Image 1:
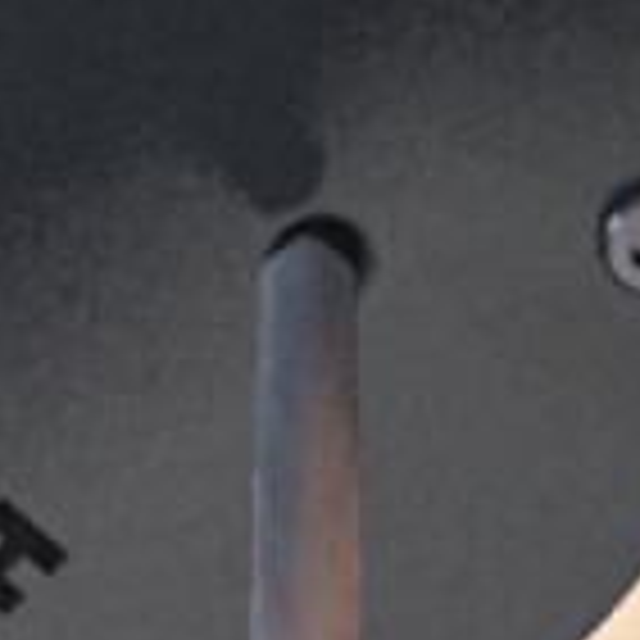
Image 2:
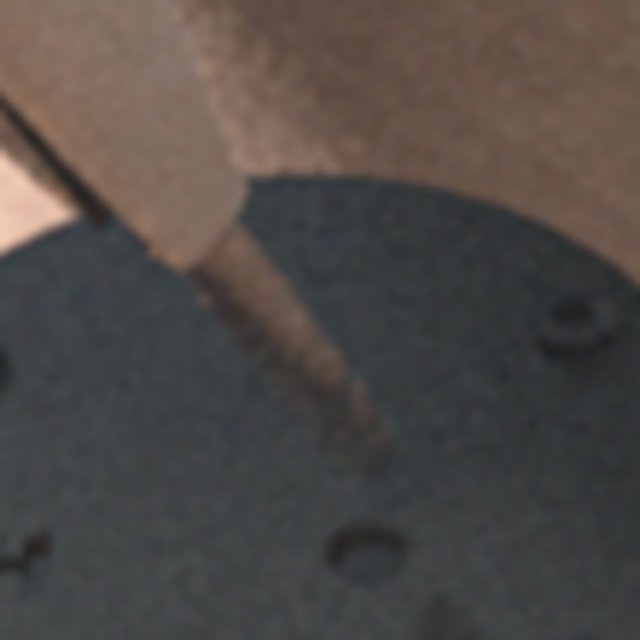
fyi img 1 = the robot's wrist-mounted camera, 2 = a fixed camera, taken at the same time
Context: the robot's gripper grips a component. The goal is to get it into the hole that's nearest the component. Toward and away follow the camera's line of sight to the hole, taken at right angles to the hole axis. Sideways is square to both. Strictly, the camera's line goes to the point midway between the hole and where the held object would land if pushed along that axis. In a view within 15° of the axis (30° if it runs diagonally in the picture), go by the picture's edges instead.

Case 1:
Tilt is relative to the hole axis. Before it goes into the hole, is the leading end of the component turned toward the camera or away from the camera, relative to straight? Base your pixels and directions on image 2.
away

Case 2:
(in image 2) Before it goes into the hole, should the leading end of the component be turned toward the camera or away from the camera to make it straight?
toward

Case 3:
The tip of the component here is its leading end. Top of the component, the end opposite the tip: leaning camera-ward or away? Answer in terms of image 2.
Camera-ward

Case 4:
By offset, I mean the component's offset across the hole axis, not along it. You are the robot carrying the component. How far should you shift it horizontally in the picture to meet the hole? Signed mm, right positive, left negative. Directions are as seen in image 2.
-1.6 mm

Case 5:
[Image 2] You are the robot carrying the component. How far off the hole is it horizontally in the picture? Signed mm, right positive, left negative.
+1.6 mm

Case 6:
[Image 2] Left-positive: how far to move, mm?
1.6 mm

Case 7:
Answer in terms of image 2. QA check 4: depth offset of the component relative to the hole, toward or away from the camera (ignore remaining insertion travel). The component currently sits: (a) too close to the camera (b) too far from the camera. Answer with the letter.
b

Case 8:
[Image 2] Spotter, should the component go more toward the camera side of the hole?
Yes

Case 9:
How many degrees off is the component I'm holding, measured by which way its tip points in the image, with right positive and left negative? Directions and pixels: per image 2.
19.5°

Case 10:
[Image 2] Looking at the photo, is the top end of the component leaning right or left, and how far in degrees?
Left, 19.5°
